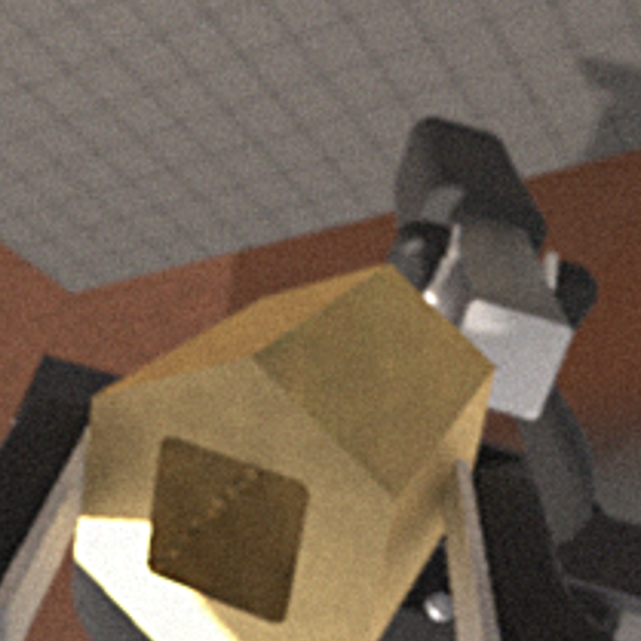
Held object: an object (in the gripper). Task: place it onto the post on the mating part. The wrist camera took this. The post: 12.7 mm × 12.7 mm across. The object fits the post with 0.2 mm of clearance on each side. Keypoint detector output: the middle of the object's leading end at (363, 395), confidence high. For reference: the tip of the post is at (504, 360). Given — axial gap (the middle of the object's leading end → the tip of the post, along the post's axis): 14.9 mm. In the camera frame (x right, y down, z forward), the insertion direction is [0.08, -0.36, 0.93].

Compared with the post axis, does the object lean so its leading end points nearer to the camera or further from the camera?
Further
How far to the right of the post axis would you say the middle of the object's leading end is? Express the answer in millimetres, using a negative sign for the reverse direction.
-16.3
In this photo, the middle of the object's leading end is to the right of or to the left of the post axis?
Left
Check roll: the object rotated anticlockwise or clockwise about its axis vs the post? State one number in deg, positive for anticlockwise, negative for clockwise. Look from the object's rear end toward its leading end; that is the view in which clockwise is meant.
+7
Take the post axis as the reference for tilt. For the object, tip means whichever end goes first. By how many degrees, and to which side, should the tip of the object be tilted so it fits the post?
18° to the left
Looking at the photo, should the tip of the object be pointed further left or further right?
It should be pointed further left.
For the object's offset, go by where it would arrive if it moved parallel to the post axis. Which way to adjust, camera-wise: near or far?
Far.
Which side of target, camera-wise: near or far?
Near.
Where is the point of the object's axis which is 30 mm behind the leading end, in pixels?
(245, 509)
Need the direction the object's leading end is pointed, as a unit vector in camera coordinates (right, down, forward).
[0.39, -0.25, 0.88]
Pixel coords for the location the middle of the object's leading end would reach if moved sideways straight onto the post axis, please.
(520, 415)
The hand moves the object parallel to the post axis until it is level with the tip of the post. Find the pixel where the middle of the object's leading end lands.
(364, 343)
